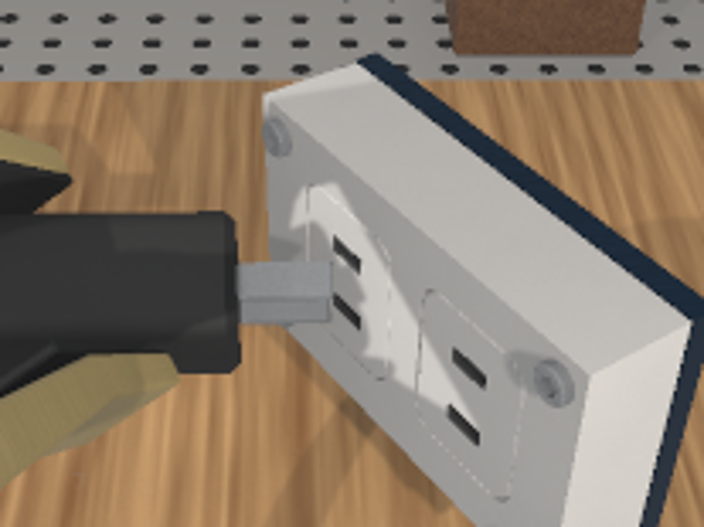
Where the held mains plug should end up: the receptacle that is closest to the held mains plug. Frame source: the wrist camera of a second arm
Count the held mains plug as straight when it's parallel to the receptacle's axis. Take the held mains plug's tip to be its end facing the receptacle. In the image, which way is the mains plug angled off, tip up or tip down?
Tip down

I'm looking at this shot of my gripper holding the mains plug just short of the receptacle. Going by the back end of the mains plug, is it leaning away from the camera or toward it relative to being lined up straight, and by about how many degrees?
Away from the camera, 22°

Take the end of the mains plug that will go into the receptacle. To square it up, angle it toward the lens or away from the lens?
Away from the lens
